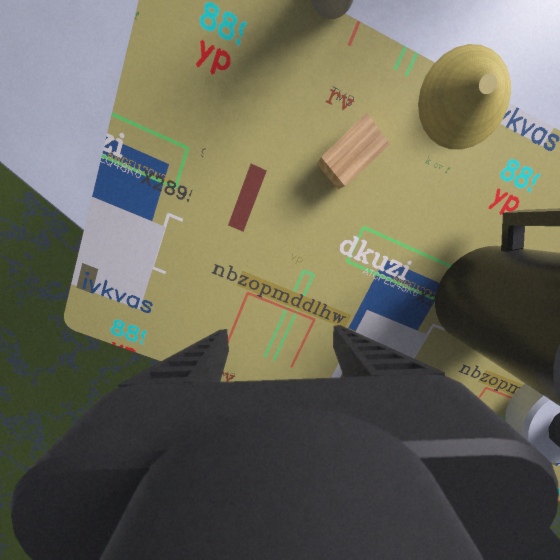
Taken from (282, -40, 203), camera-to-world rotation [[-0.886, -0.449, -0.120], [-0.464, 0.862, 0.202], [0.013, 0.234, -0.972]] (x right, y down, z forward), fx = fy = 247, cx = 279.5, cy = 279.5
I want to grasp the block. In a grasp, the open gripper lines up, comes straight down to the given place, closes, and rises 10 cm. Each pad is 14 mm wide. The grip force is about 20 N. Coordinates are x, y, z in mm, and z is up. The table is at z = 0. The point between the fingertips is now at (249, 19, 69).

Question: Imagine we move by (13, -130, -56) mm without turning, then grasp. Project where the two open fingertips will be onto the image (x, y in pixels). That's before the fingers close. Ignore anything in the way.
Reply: (305, 142) and (394, 139)

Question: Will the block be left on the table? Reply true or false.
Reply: false

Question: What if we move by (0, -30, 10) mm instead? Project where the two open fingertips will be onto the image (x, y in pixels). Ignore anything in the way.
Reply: (248, 303) and (366, 299)

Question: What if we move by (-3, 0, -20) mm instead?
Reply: (238, 328) and (330, 324)

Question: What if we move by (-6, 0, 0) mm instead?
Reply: (237, 344) and (342, 340)

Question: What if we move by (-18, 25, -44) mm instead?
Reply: (246, 349) and (324, 346)

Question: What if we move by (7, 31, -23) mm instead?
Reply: (206, 356) and (294, 353)

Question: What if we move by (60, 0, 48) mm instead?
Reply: (56, 333) and (224, 327)
